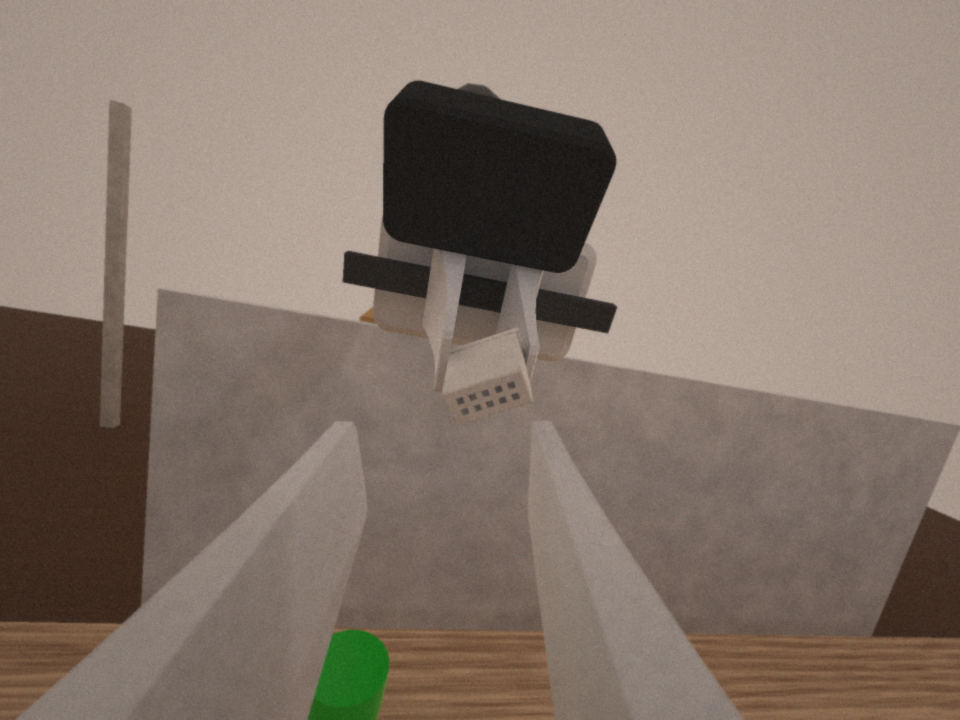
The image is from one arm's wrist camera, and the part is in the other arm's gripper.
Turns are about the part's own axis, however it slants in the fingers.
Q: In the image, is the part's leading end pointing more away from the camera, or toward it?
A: Toward
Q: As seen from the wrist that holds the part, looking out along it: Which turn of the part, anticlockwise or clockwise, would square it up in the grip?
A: Anticlockwise
